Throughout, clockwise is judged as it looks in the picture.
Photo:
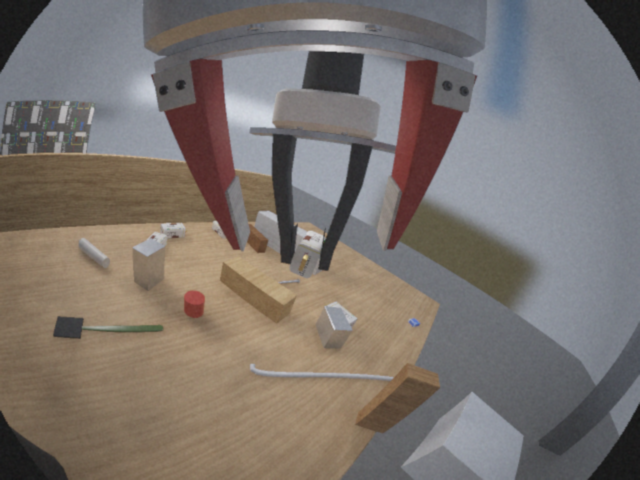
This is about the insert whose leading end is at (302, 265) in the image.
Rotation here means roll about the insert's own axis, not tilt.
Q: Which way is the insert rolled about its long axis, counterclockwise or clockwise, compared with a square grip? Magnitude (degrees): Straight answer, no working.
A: Clockwise, 14°

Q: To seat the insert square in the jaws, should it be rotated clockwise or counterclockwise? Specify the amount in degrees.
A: Counterclockwise, 14°

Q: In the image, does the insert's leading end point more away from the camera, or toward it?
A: Toward
